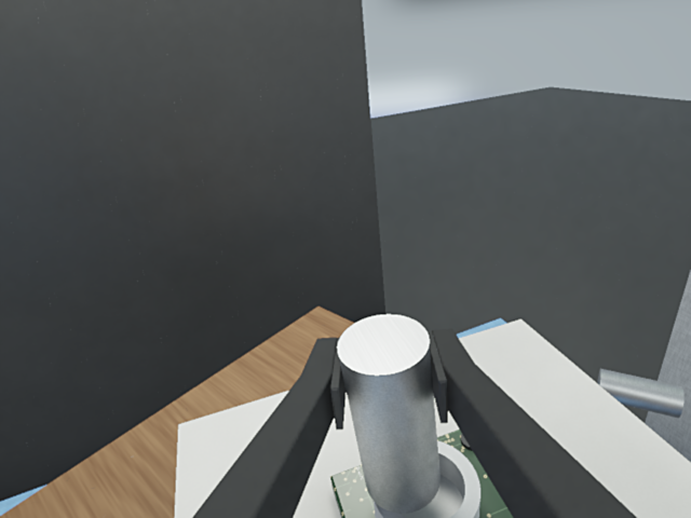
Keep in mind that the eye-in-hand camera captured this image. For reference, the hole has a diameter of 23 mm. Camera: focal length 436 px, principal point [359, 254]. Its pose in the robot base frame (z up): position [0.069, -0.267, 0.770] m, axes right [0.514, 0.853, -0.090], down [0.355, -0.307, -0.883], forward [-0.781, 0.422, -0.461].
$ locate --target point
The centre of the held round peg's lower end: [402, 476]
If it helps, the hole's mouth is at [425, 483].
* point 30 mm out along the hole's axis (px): [422, 409]
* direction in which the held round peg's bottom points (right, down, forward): [0.14, 0.88, 0.46]
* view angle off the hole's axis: 34.6 degrees
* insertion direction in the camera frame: [0.09, 0.88, 0.46]
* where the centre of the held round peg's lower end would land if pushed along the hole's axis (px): [402, 479]
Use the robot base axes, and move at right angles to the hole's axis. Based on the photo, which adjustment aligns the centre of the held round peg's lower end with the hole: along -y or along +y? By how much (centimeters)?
0.46 cm +y
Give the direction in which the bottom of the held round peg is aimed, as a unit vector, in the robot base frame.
[0.03, 0.04, -1.00]
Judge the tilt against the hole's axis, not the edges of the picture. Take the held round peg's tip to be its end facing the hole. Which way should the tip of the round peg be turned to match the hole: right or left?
Left
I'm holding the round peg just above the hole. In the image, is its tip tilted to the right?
Yes
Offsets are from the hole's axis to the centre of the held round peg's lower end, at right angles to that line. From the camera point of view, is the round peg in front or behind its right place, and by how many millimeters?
Behind, 1.3 mm
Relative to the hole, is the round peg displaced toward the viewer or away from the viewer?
Away from the viewer
